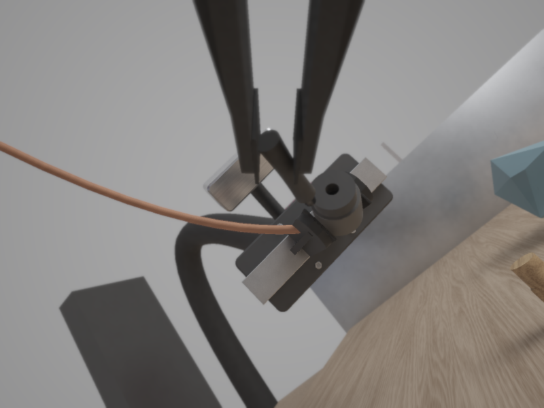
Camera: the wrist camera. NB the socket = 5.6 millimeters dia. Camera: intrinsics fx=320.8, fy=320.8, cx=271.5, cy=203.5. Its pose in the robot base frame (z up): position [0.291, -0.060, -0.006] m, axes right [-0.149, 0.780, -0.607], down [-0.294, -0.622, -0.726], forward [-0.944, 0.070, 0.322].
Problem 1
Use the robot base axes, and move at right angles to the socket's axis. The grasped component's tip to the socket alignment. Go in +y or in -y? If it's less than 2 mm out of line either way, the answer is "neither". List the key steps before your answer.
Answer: Move right ≈ 9.9 mm, along [0.10, 0.92, -0.38]
Move away from the camera ≈ 3.7 mm, along [-0.23, 0.40, 0.89]
y: 9.9 × 0.92 + 3.7 × 0.4 = 10.6 mm
Answer: +y
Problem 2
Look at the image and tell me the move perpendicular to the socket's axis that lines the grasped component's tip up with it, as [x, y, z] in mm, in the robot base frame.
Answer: [0.1, 10.6, -0.5]
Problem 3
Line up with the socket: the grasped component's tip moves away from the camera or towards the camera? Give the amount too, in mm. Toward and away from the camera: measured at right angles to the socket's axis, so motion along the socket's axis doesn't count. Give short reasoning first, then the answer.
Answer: Tip at (310, 201), socket at (332, 189)
Gap along the axis ≈ 2.7 mm
Pushed straight in, it lands at (311, 204)
Its miss has a component of 7.7 px towards the camera
Scale that way ≈ 2.07 px/mm
Offset = 7.7 / 2.07 = 3.7 mm
Answer: Away, 3.7 mm
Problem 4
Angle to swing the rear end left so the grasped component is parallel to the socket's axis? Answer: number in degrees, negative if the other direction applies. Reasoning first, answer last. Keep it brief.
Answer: Tip at (310, 201)
30 mm back along its center line: (280, 158)
If it were straight, that would be at (292, 157)
The difference has a component of 11.9 px left
At about 3.02 px/mm, that's 11.9 / 3.02 = 3.9 mm
Its rear end leans asin(3.9 / 30) = 7° that way, so its tip points right
Answer: -7
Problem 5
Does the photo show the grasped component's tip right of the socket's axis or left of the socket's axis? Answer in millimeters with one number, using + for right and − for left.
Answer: -9.9
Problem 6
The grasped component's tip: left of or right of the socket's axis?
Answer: Left
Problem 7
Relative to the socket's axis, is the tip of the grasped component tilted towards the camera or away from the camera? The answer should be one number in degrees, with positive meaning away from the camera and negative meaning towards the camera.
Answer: -3
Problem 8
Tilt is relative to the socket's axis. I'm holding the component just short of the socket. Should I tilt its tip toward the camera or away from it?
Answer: Away from the camera.
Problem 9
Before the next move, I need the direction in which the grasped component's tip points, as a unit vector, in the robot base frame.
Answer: [-0.93, 0.10, -0.35]
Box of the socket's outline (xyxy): [325, 183, 338, 195]
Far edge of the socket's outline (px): (330, 183)
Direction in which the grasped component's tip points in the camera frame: [0.43, 0.46, 0.78]
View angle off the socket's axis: 32 degrees
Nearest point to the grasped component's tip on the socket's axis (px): (331, 185)
